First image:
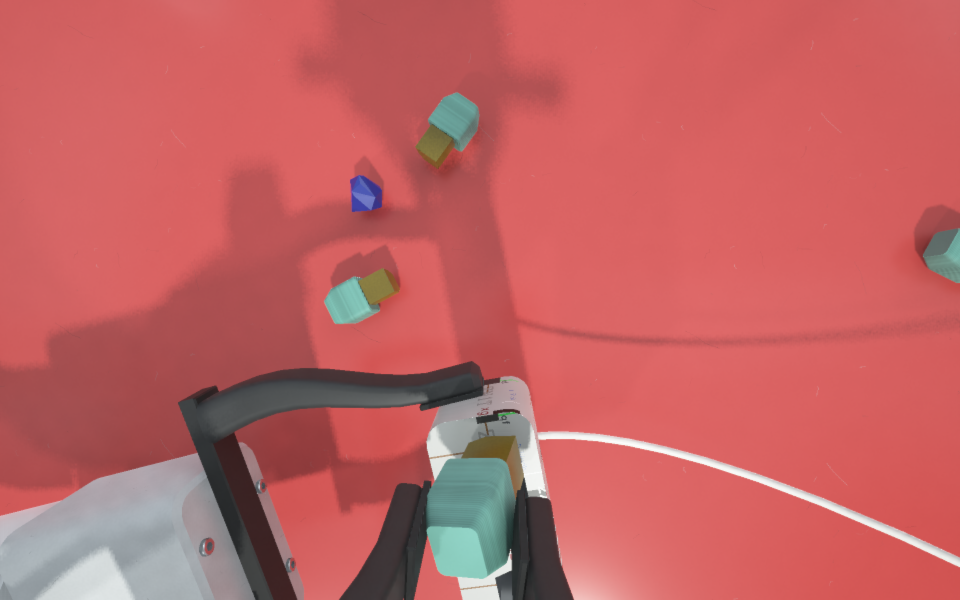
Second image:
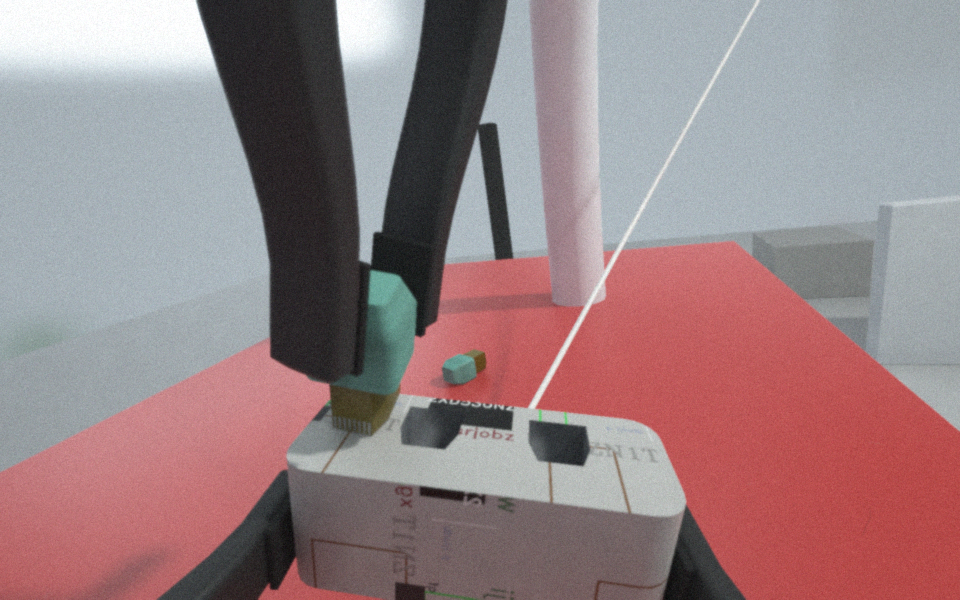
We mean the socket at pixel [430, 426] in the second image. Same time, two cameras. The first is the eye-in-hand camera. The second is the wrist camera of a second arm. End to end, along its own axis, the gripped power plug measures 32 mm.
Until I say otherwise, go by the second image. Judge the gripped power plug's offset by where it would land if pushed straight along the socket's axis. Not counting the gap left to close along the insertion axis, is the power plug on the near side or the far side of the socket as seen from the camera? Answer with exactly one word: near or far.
far
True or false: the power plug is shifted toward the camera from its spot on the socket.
False
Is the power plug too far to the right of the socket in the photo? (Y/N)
N
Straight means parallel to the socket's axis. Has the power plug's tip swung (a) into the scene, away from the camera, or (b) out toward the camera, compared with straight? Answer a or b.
a
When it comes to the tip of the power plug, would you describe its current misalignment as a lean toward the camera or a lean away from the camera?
Away
